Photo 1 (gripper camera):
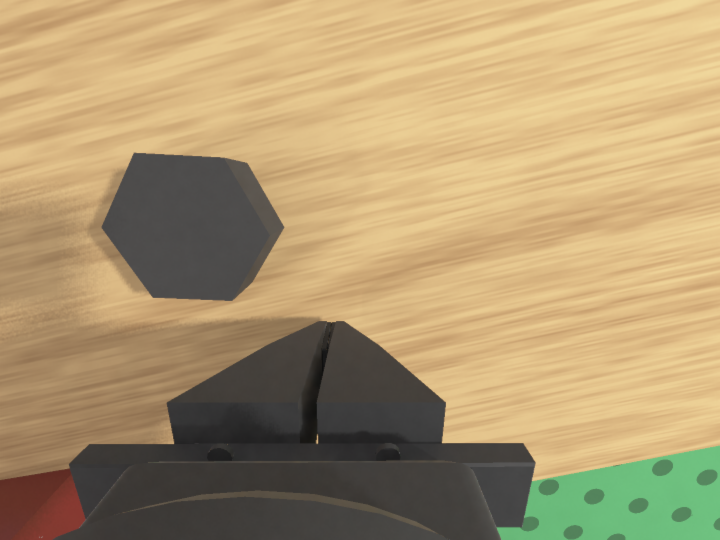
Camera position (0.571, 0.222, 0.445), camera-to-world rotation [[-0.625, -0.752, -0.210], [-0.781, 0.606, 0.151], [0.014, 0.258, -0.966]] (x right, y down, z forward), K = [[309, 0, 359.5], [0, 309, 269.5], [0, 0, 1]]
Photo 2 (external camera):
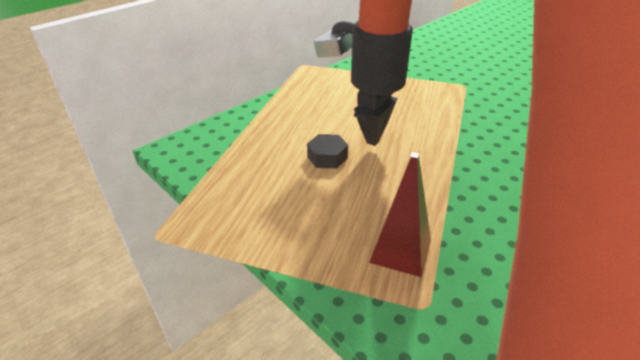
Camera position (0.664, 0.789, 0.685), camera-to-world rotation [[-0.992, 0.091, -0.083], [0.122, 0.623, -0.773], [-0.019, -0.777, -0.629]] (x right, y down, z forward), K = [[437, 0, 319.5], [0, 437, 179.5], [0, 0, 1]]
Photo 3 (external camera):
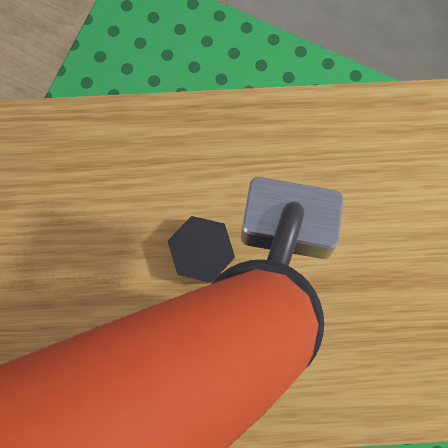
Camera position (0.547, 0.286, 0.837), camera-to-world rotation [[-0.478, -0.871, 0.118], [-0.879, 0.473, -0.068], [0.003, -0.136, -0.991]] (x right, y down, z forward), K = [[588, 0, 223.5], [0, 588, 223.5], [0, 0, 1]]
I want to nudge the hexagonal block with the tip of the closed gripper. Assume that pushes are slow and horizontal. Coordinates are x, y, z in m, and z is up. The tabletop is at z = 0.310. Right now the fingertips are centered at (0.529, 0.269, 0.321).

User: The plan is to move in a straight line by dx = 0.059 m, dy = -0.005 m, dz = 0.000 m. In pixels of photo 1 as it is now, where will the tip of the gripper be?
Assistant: (244, 222)

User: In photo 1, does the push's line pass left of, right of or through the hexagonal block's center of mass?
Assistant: Right of it

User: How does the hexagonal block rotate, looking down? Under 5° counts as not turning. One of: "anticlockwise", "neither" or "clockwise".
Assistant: anticlockwise
